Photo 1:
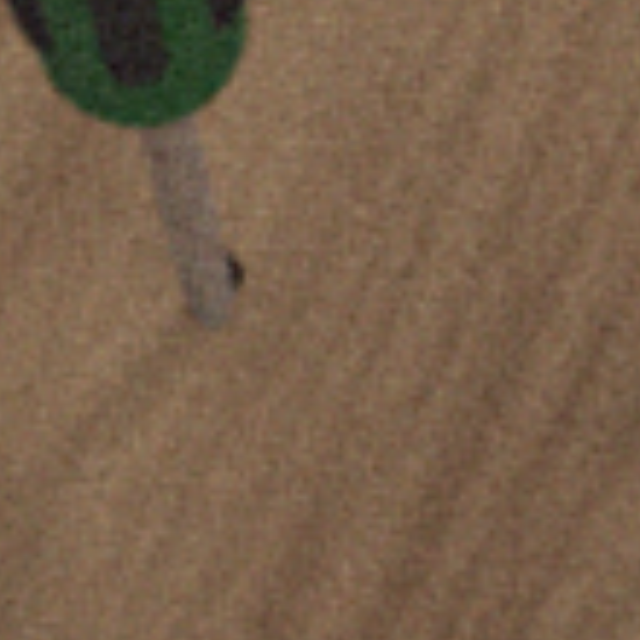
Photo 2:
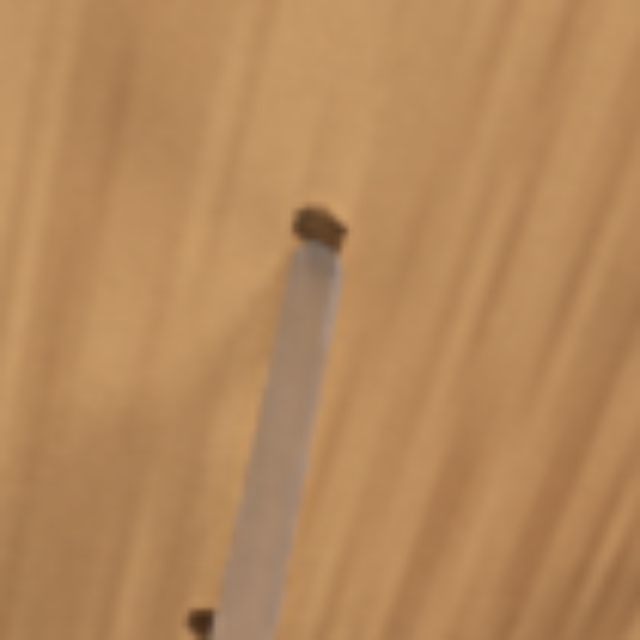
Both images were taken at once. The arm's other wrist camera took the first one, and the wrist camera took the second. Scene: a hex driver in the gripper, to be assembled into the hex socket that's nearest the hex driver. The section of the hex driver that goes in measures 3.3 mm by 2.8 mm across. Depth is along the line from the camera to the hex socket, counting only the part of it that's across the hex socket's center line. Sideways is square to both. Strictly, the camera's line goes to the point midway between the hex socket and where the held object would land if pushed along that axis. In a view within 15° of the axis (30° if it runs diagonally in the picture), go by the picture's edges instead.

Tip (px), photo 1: (212, 306)
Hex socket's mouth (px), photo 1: (219, 275)
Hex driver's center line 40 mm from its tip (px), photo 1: (154, 80)
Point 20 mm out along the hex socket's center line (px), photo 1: (190, 168)
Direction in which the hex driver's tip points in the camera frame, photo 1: [0.02, 0.06, 1.00]
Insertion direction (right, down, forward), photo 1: [0.03, 0.06, 1.00]
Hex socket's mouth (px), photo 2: (319, 230)
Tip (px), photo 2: (318, 261)
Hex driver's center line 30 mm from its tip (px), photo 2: (256, 569)
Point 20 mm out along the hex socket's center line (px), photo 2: (273, 425)
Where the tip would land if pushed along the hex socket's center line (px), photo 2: (319, 260)
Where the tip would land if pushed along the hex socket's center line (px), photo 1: (212, 306)

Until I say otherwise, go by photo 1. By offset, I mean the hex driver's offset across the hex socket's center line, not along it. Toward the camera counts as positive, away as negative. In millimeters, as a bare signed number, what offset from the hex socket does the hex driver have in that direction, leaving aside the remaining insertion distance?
2

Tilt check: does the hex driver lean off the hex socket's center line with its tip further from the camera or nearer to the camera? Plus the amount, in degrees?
Further, 1°

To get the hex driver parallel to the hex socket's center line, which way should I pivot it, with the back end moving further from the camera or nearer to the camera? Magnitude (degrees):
Further, 1°
